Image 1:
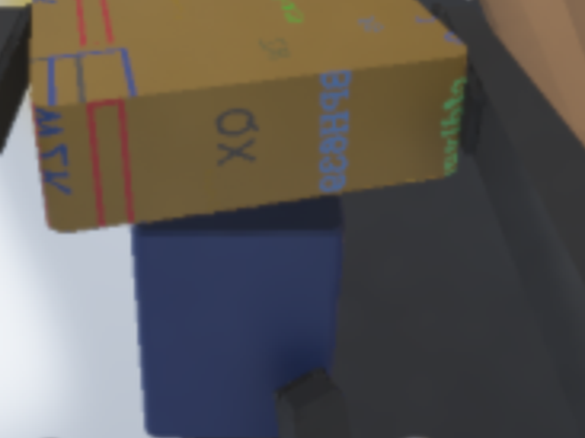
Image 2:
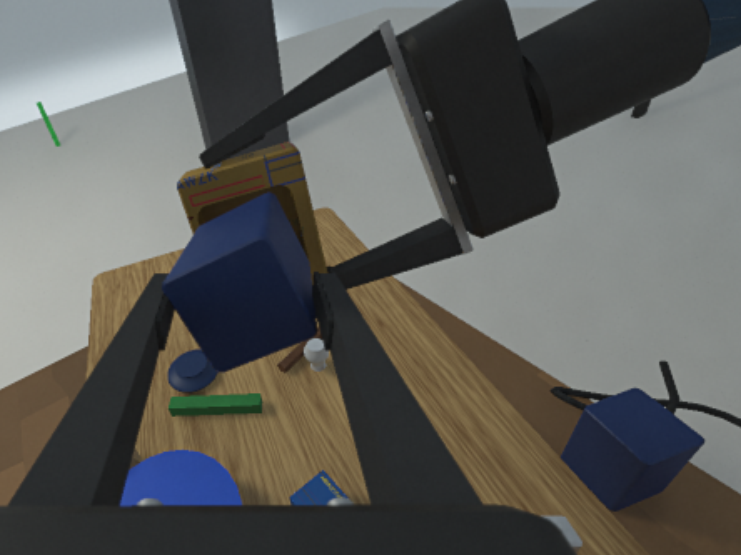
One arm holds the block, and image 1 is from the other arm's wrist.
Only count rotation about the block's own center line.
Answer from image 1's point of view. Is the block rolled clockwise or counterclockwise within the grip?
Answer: Clockwise
